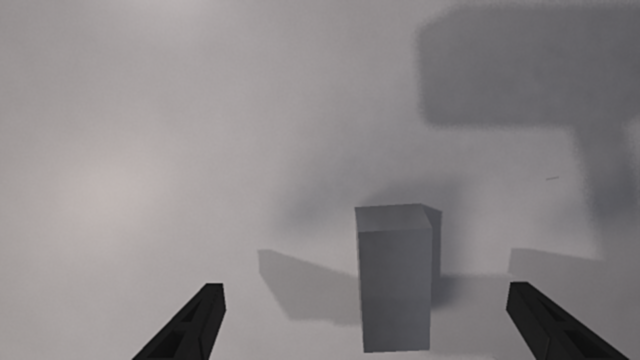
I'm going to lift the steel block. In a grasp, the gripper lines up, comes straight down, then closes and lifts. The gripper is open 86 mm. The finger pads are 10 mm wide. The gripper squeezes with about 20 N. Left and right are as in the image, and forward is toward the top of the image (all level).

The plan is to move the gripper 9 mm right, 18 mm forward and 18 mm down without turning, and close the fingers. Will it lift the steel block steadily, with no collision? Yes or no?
Yes

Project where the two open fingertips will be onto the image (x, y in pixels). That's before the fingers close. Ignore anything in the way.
(260, 217) and (522, 214)

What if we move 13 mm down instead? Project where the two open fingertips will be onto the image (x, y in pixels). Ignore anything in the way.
(233, 273) and (492, 272)

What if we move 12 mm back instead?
(227, 327) and (501, 327)

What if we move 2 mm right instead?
(230, 296) and (513, 295)

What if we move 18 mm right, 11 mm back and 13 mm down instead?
(287, 299) and (539, 298)
